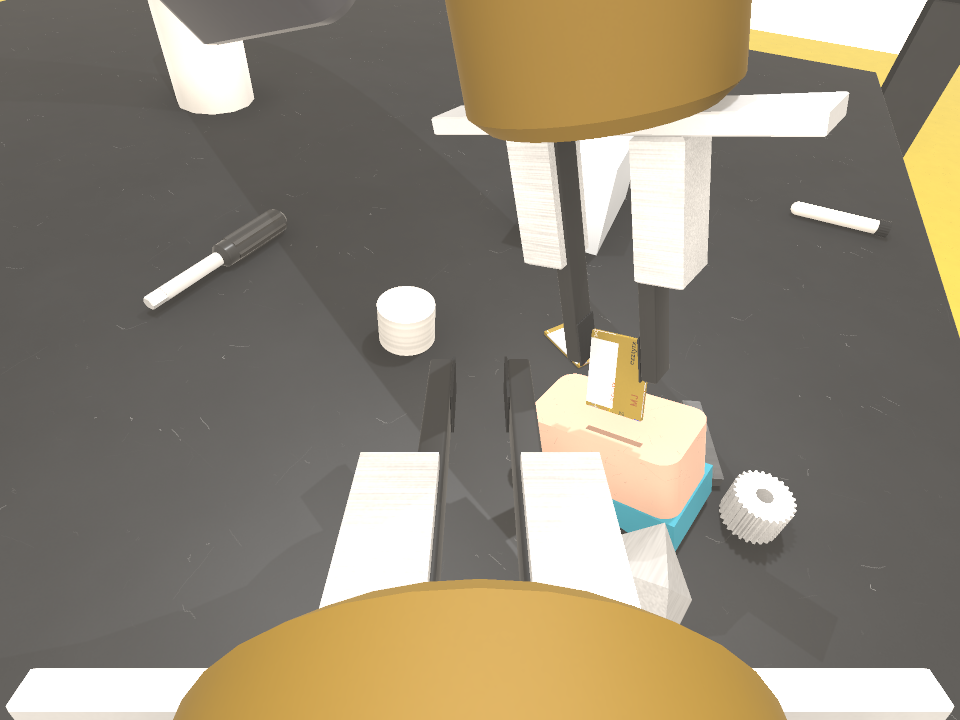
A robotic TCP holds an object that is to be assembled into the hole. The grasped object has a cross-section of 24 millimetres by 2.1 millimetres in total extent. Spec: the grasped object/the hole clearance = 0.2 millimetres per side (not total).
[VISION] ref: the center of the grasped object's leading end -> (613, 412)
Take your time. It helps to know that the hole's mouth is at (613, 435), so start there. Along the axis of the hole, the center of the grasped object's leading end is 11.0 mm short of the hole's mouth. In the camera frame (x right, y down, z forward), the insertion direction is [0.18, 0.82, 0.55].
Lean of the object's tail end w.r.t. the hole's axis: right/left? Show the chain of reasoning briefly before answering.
Leading end at (613, 412)
30 mm back along its center line: (620, 340)
If it were straight, that would be at (609, 349)
The difference has a component of 12.6 px right
At about 2.75 px/mm, that's 12.6 / 2.75 = 4.6 mm
Its tail end leans asin(4.6 / 30) = 9° that way, so its leading end points left
So: right

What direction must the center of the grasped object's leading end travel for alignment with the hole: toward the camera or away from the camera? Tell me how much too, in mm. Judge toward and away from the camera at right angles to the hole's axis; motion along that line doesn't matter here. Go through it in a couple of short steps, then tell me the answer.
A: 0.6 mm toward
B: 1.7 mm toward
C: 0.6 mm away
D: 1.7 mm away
Leading end at (613, 412), hole at (613, 435)
Gap along the axis ≈ 11.0 mm
Pushed straight in, it lands at (615, 433)
Its miss has a component of 2.8 px away from the camera
Scale that way ≈ 1.67 px/mm
Offset = 2.8 / 1.67 = 1.7 mm
So: B

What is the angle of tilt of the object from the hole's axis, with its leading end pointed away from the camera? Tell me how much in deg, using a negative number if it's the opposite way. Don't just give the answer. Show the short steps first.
If it were straight, the object would be seen about 50° from end-on
It's seen about 66° from end-on
Its tail end leans 66 - 50 = 16° away from the camera, so its leading end points toward the camera
So: -16
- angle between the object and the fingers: 18°
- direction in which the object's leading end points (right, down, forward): [-0.01, 0.94, 0.34]
